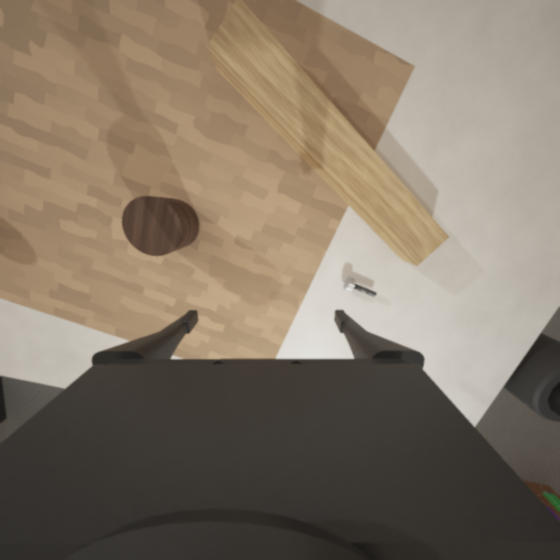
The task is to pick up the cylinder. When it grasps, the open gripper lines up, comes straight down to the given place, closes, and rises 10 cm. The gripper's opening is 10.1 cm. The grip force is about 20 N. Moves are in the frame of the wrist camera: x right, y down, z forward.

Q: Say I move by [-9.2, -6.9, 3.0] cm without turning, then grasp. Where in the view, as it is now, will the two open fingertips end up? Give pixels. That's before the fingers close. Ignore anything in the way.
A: [106, 232] and [221, 231]

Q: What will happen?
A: It's held firmly, and lifts cleanly.

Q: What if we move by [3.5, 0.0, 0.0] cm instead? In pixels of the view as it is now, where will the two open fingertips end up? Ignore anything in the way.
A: [245, 315] and [381, 315]

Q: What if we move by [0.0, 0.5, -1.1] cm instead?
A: [192, 325] and [338, 324]

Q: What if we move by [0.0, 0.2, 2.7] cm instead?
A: [209, 313] and [326, 313]

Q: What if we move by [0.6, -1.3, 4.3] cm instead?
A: [221, 294] and [329, 294]

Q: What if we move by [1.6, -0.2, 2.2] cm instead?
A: [226, 308] and [346, 308]

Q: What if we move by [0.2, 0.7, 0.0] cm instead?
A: [200, 324] and [336, 324]

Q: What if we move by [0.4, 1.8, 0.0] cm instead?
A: [204, 339] and [340, 339]

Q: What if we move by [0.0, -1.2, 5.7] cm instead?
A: [219, 294] and [320, 294]
